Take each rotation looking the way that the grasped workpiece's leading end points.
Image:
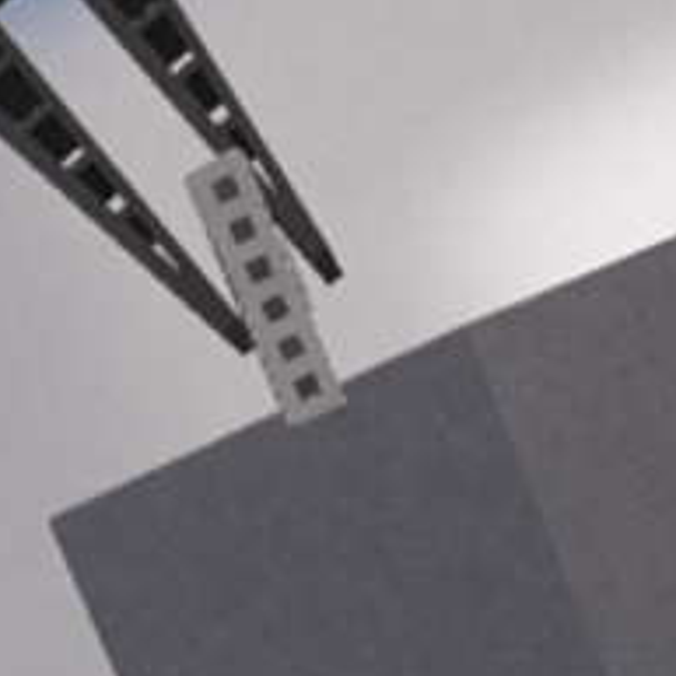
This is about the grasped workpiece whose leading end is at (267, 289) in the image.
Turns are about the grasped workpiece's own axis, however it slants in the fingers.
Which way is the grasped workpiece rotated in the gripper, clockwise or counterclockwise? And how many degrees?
15° counterclockwise

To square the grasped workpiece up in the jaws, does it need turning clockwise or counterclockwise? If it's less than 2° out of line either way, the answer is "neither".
Clockwise
